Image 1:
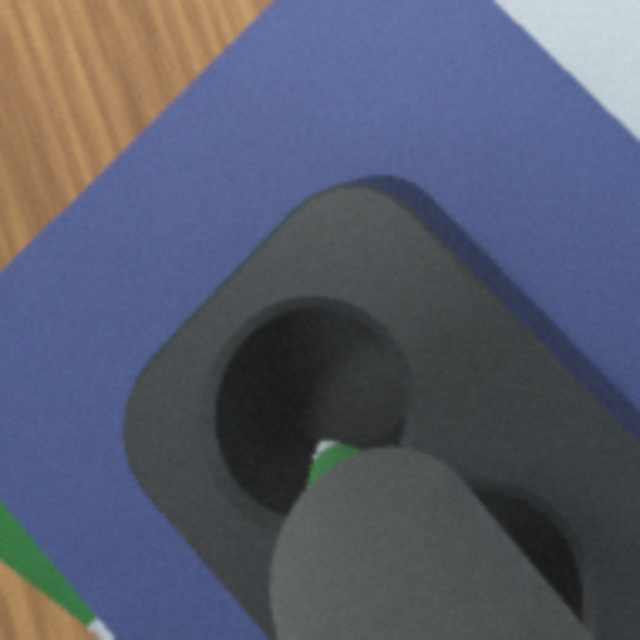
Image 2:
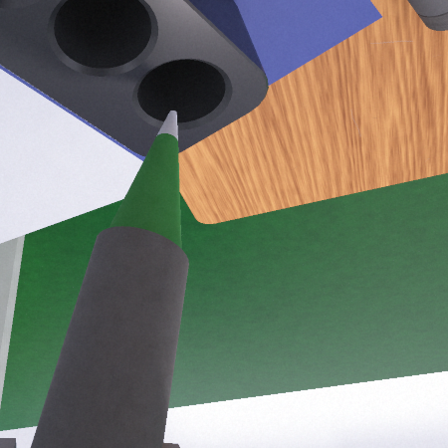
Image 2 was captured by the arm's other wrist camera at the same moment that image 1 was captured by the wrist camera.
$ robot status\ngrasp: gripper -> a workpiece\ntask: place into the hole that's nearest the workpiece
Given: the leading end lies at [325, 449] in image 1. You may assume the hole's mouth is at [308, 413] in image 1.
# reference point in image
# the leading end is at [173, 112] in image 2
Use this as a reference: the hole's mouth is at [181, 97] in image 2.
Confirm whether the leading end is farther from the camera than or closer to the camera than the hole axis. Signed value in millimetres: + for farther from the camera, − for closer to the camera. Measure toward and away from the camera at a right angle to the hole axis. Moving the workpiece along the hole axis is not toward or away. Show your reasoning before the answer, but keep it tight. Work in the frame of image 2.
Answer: Image 2: leading end at [173, 112], hole at [181, 97]
Image 1: leading end at [325, 449], hole at [308, 413]
Let g be the gap along the axis, d the offset away from image 2's camera, and s the offset to the right in image 2
s ≈ -2.9 mm
In image 2 it looks 3.6 mm out along the axis: 0.7 g + 0.71 d + 0.01 s = 3.6
In image 1 it looks 1.7 mm out along the axis: 0.26 g - 0.61 d + 0.75 s = 1.7
Solving: g = 8.1 mm, d = -2.9 mm
Answer: -2.9

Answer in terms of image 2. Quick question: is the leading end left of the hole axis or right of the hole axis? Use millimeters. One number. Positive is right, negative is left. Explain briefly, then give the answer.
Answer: Leading end at [173, 112], hole at [181, 97]
Gap along the axis ≈ 8.2 mm
Pushed straight in, it lands at [169, 91]
Its miss has a component of 10.7 px left
Scale that way ≈ 3.72 px/mm
Offset = 10.7 / 3.72 = 2.9 mm
Answer: -2.9
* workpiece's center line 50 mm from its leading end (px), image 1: [404, 616]
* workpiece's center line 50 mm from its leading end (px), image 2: [129, 305]
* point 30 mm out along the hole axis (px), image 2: [199, 188]
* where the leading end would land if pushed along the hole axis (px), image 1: [335, 431]

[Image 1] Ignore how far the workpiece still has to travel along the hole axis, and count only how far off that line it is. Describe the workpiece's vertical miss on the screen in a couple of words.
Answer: Too far down

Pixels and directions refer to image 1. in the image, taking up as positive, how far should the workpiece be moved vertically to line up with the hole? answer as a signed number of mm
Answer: +2.1 mm
